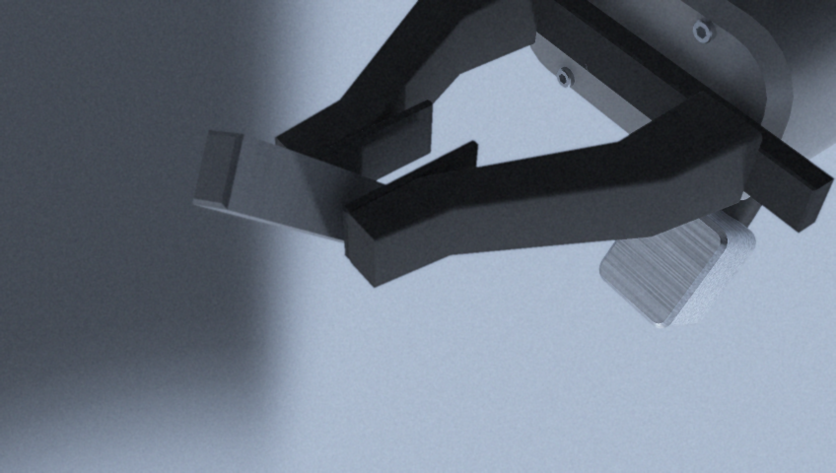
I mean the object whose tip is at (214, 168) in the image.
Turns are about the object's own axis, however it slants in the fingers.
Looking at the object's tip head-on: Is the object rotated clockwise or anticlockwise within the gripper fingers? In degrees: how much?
30 deg anticlockwise
